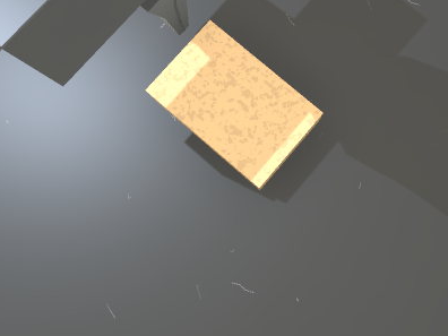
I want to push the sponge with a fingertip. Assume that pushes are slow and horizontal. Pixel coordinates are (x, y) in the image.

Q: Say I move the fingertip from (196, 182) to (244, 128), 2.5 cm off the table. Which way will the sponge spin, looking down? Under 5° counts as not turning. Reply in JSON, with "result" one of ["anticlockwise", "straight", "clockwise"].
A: {"result": "anticlockwise"}
